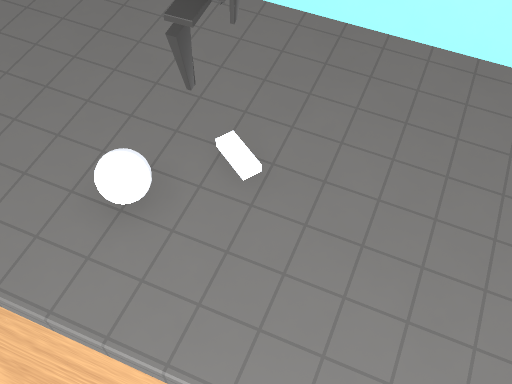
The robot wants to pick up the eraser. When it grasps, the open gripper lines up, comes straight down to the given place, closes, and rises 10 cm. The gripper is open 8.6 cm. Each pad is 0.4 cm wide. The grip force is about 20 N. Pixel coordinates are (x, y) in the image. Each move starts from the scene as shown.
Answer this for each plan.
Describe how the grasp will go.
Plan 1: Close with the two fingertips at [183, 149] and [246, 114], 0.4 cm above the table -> The fingers miss it, and close on air.
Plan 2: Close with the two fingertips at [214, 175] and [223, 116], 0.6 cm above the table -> It slips out as the fingers close.
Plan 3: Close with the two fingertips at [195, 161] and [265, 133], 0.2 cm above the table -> It's held firmly, and lifts cleanly.
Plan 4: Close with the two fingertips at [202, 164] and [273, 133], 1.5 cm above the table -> The fingers miss it, and close on air.
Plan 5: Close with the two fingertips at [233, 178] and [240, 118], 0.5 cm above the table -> It's held firmly, and lifts cleanly.
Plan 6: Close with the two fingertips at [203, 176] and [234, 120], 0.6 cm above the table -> It slips out as the fingers close.
